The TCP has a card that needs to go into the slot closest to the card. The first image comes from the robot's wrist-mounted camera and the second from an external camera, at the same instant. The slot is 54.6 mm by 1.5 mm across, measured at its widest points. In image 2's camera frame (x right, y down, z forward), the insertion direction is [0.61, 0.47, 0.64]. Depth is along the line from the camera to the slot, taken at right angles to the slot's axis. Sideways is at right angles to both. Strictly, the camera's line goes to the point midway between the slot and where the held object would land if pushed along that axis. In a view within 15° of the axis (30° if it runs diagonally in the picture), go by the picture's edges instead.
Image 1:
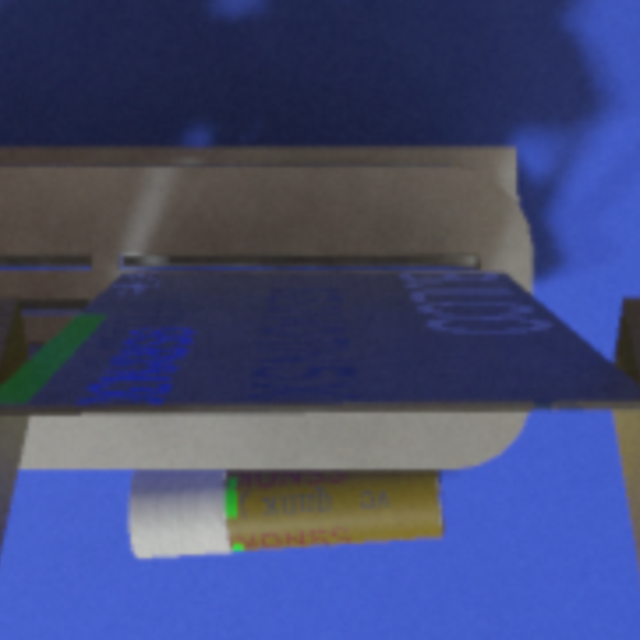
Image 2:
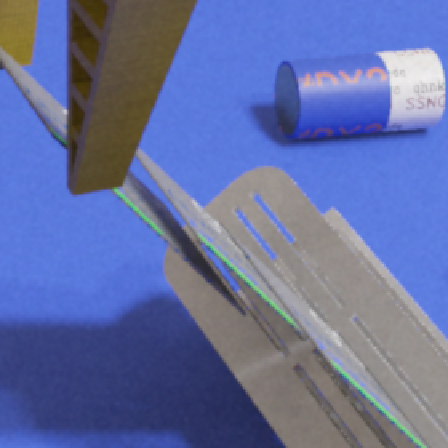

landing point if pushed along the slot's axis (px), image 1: (317, 261)
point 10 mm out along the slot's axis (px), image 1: (296, 269)
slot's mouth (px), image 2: (241, 295)
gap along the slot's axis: 17 mm
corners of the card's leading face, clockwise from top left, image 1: (132, 272), (494, 271), (494, 277), (132, 279)
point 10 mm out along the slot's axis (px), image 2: (222, 277)
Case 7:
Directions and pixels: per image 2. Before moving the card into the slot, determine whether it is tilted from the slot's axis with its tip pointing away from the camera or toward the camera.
toward
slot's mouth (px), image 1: (299, 261)
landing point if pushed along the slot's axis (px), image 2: (237, 289)
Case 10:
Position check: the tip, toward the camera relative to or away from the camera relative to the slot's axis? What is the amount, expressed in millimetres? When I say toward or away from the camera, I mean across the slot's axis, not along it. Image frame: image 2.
away, 3 mm
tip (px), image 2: (204, 259)
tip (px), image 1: (314, 275)
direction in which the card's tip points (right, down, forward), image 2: [0.62, 0.49, 0.61]
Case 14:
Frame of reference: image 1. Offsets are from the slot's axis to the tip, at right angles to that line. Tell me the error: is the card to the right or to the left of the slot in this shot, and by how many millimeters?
To the right, 3 millimeters
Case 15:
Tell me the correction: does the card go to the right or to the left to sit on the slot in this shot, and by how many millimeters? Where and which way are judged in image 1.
To the left, 3 millimeters
